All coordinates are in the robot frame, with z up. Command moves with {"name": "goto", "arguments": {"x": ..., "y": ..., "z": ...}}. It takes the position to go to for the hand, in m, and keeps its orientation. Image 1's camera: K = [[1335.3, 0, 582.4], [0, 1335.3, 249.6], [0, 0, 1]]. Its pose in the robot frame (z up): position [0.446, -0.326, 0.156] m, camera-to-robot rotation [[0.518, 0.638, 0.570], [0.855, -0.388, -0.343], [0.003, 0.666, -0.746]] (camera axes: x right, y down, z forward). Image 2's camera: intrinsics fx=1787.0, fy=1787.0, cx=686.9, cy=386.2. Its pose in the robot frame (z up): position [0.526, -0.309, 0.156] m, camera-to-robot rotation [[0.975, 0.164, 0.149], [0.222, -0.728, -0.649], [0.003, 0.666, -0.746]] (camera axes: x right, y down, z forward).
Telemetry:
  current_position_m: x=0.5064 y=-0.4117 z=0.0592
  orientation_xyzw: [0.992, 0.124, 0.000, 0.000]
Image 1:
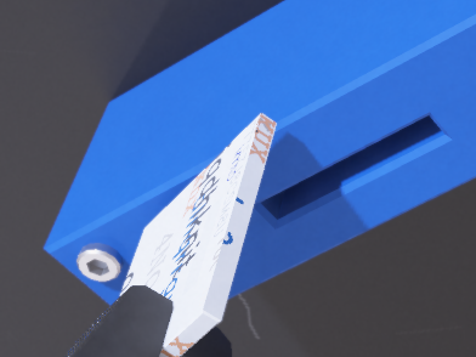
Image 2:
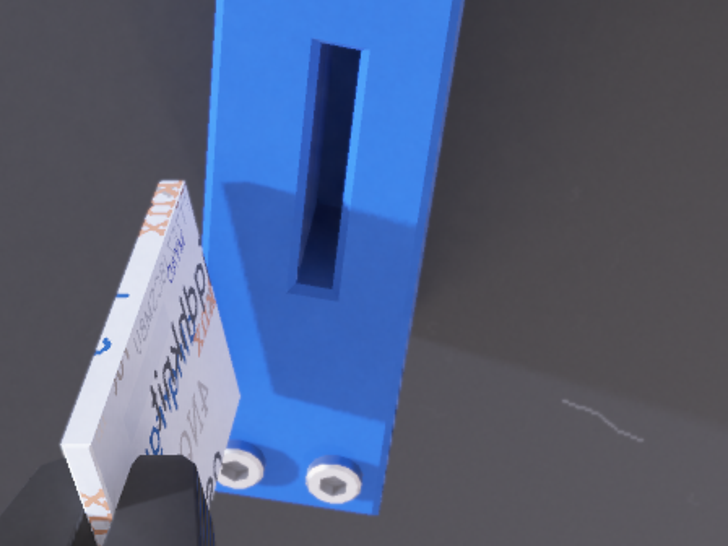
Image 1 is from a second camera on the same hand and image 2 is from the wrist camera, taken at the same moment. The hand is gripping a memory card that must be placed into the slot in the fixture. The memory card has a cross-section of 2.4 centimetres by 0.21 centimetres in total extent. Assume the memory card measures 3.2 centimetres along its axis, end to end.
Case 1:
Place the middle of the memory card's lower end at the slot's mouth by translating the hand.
{"name": "goto", "arguments": {"x": 0.5156, "y": -0.3985, "z": 0.0572}}

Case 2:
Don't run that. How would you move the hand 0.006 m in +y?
{"name": "goto", "arguments": {"x": 0.5064, "y": -0.4057, "z": 0.0592}}
